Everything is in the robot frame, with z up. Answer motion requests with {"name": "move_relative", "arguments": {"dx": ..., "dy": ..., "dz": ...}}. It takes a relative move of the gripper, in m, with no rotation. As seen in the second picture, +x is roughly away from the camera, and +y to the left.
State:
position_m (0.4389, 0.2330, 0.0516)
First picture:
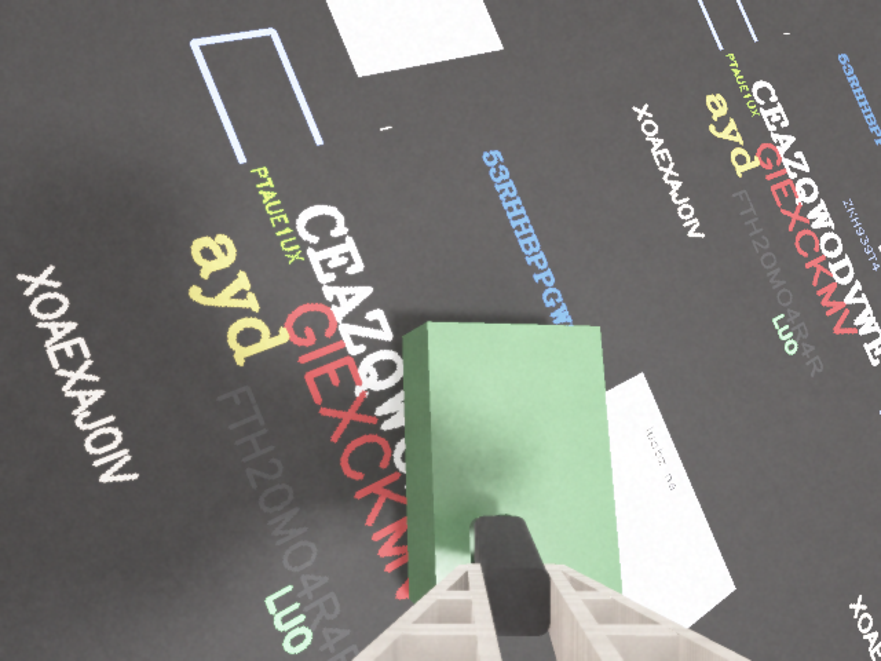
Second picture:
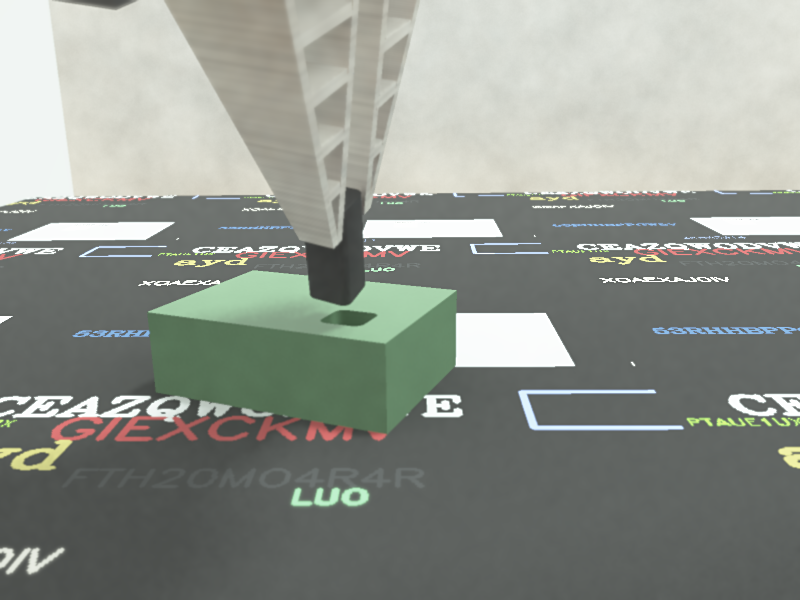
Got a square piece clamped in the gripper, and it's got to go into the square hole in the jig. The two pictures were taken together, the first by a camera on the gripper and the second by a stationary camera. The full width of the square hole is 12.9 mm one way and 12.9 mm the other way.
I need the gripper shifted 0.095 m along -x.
{"name": "move_relative", "arguments": {"dx": -0.0950, "dy": 0.0000, "dz": 0.0000}}

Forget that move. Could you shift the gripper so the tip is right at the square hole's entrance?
{"name": "move_relative", "arguments": {"dx": 0.0009, "dy": -0.0028, "dz": -0.0084}}
